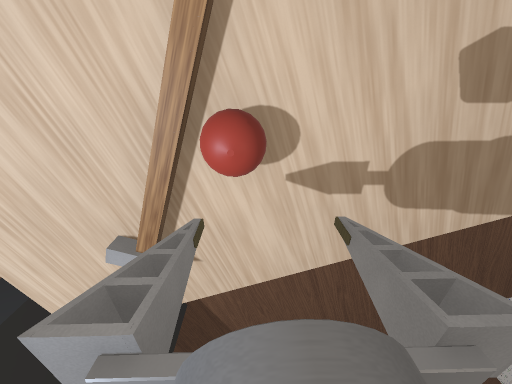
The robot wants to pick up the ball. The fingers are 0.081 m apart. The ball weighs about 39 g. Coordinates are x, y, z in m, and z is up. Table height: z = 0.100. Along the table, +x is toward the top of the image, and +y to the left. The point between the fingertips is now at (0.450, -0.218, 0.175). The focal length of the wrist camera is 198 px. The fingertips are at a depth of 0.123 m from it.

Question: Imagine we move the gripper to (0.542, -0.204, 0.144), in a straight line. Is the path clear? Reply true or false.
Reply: true

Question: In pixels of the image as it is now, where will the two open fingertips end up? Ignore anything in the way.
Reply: (170, 49) and (318, 49)

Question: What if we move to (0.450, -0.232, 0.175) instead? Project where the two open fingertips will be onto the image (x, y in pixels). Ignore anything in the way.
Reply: (226, 222) and (356, 220)

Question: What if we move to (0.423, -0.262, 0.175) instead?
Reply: (273, 253) and (390, 251)
